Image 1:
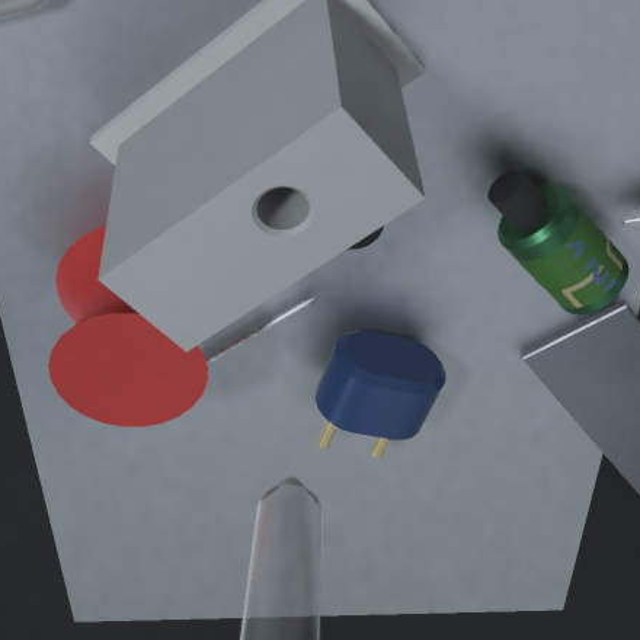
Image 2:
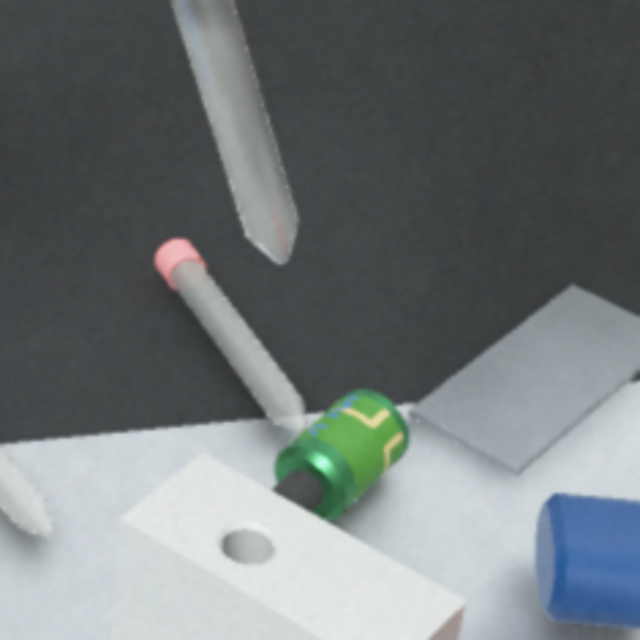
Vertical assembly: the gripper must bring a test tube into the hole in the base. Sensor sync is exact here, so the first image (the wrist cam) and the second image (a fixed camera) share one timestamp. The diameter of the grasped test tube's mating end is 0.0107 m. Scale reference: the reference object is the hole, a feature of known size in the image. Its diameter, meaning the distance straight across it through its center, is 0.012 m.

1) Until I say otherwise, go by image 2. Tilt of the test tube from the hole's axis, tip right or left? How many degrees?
right, 17°

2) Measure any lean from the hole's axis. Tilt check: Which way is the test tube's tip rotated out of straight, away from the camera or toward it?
The tip is rotated 11° away from the camera.

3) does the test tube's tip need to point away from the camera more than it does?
no

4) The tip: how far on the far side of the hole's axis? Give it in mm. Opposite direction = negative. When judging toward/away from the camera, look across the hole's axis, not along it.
-1.1

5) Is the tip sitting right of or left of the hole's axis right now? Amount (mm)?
left, 0.3 mm

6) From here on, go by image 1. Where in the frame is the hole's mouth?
[283, 211]

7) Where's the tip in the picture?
[292, 483]

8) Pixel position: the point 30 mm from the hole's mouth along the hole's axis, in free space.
[287, 297]

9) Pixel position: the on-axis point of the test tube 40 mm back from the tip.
[280, 631]

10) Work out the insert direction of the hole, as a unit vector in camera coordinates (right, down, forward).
[0.00, -0.64, 0.76]

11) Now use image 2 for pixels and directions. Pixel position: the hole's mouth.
[248, 543]

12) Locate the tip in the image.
[282, 259]

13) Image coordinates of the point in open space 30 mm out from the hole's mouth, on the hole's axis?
[260, 442]

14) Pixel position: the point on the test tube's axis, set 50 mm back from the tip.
[224, 73]

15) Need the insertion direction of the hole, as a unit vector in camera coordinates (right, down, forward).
[-0.02, 0.81, 0.59]

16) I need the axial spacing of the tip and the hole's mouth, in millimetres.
79.5 mm

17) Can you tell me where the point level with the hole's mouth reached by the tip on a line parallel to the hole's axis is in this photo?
[246, 546]

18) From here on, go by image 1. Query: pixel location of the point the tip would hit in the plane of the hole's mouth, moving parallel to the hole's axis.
[279, 209]
